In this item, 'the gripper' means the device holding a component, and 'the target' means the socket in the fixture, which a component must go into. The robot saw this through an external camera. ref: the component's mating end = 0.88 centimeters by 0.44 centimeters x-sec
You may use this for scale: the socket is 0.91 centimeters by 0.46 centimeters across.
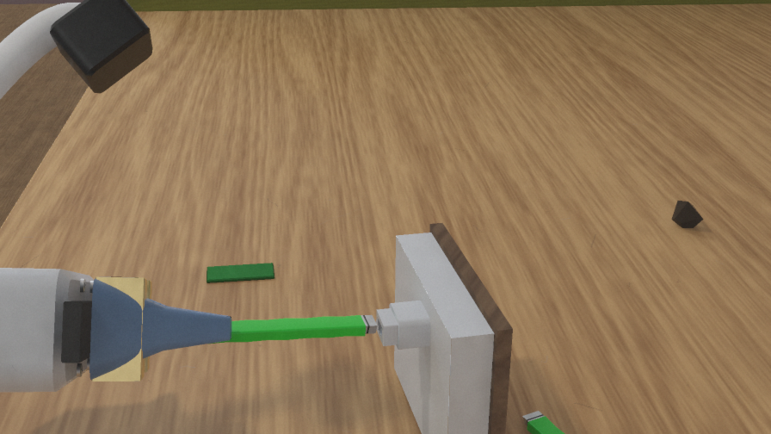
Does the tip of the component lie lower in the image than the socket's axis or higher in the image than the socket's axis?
Higher

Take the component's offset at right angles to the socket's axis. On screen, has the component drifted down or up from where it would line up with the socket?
Up

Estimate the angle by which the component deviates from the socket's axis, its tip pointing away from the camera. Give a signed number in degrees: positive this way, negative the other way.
5

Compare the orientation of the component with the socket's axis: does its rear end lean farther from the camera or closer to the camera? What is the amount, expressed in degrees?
Closer, 5°

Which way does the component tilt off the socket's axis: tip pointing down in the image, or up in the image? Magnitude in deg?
Down, 3°

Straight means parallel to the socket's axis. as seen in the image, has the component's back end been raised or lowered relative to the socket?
it's been raised.

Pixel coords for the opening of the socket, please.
(379, 327)

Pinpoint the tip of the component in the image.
(374, 324)

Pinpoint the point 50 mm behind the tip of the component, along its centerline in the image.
(250, 330)

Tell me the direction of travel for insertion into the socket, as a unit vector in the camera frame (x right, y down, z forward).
[0.98, -0.08, 0.20]

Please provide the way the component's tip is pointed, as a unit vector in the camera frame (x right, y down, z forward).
[0.96, -0.02, 0.28]

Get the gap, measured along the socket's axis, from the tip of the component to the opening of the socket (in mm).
2 mm

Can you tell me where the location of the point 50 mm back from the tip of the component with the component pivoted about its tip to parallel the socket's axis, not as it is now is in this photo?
(249, 338)

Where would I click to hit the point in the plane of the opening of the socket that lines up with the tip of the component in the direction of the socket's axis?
(380, 324)
